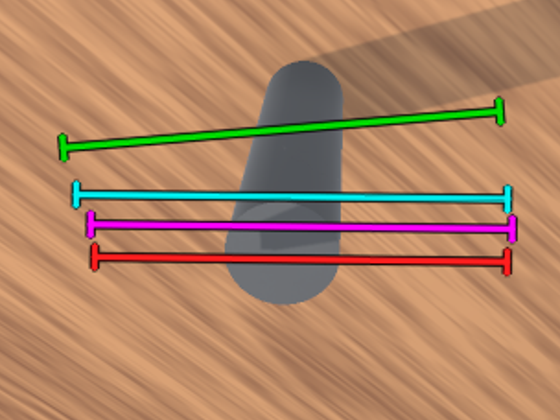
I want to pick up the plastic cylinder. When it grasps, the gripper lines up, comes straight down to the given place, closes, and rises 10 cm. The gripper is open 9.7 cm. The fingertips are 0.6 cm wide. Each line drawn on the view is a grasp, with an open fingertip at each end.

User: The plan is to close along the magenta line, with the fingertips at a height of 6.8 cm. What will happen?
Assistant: It's held firmly, and lifts cleanly.
